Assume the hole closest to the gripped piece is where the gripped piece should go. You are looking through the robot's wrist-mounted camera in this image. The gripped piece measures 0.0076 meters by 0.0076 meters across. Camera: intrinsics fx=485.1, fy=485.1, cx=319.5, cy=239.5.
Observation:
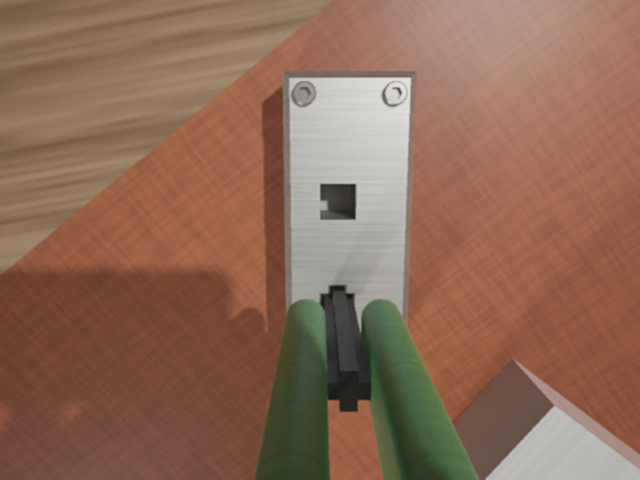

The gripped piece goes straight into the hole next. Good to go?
Yes. It's lined up and straight, so push it straight in.
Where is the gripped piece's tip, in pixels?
(338, 304)
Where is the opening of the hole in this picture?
(337, 301)
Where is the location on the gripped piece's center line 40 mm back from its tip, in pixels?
(347, 376)
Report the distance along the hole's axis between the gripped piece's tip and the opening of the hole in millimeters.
1.9 mm
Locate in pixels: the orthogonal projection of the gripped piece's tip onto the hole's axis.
(337, 304)
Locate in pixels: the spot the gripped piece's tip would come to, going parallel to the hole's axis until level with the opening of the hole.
(338, 302)
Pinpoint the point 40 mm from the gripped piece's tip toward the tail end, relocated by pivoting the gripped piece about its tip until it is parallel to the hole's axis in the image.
(347, 376)
